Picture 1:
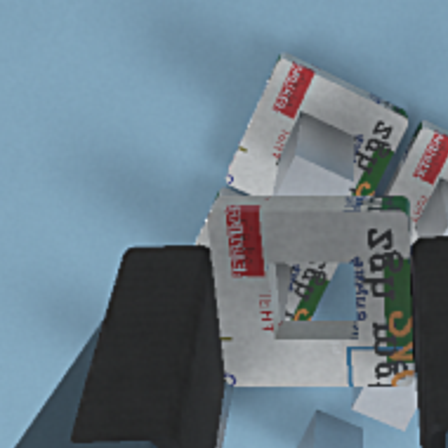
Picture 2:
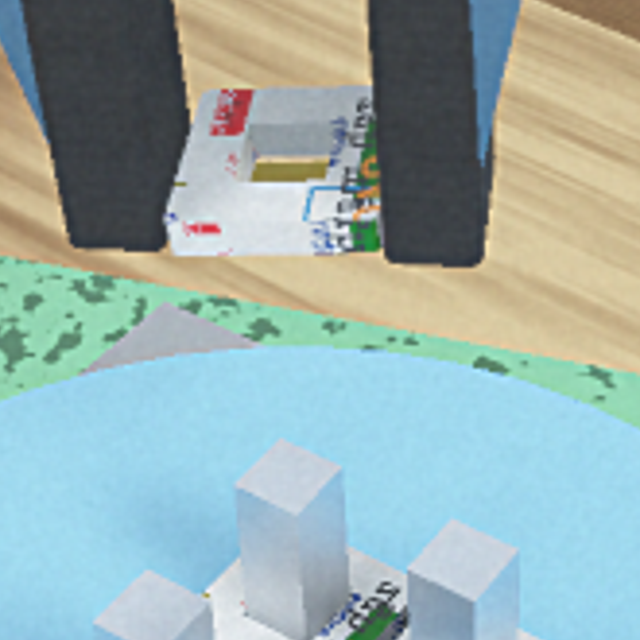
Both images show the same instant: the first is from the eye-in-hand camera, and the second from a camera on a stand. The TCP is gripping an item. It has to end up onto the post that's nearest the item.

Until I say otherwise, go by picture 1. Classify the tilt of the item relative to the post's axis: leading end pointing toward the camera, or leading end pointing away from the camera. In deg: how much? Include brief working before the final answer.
Leading end at (318, 283)
10 mm back along its center line: (307, 324)
If it were straight, that would be at (315, 319)
The difference has a component of 5.8 px away from the camera
At about 8.65 px/mm, that's 5.8 / 8.65 = 0.7 mm
Its rear end leans asin(0.7 / 10) = 4° that way, so its leading end points toward the camera
Answer: toward, 4 deg
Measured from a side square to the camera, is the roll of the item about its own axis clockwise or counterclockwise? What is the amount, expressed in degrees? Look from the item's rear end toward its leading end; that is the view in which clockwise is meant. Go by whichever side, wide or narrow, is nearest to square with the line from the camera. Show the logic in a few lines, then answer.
Across its leading end, its midline runs from (223, 283) to (413, 283)
Square to the camera, that would run from (225, 257) to (410, 309)
So it's rolled about 17° counterclockwise
Answer: counterclockwise, 17 deg
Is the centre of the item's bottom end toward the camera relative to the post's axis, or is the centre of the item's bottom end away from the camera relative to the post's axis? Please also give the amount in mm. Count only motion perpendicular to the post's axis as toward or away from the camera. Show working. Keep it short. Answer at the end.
Picture 1: leading end at (318, 283), post at (311, 195)
Picture 2: leading end at (293, 186), post at (288, 475)
Let g be the gap along the axis, d the offset away from picture 1's camera, and s the offset to the right in picture 1
s ≈ 1.9 mm
In picture 1 it looks 9.6 mm out along the axis: 0.32 g + 0.95 d - 0.01 s = 9.6
In picture 2 it looks 29.1 mm out along the axis: 0.71 g - 0.65 d - 0.26 s = 29.1
Solving: g = 38.9 mm, d = -3.0 mm
Answer: toward, 3.0 mm
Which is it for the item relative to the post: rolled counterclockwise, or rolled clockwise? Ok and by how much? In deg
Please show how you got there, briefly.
Across its leading end, its midline runs from (223, 283) to (413, 283)
Matched to the post, that would run from (230, 242) to (403, 323)
So it's rolled about 28° counterclockwise
Answer: counterclockwise, 28 deg
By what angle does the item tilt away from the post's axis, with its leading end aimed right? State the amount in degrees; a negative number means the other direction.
5
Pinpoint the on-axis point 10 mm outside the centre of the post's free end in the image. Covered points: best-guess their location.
(308, 220)
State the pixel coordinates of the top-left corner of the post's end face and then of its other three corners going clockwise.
(295, 155), (353, 182), (327, 235), (269, 209)
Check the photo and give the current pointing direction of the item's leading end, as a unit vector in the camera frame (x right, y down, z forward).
[0.01, -0.50, 0.86]
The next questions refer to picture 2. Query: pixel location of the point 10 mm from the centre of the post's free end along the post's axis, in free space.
(282, 410)
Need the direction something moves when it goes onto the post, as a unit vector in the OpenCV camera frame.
[-0.01, 0.82, 0.58]
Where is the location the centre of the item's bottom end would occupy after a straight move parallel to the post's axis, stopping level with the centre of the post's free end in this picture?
(312, 460)
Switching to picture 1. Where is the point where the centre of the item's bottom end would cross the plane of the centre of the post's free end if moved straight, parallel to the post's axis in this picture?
(327, 176)
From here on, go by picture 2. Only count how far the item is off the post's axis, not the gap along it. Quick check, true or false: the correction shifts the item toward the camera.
True
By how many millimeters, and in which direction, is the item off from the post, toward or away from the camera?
2.1 mm away from the camera
